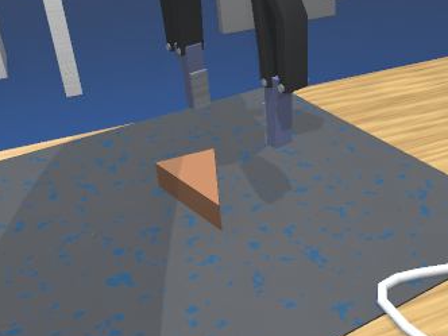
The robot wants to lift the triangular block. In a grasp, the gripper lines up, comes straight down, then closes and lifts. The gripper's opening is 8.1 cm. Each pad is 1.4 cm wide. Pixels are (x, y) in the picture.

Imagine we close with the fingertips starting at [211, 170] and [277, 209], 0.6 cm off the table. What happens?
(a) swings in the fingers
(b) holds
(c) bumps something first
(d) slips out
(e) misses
c
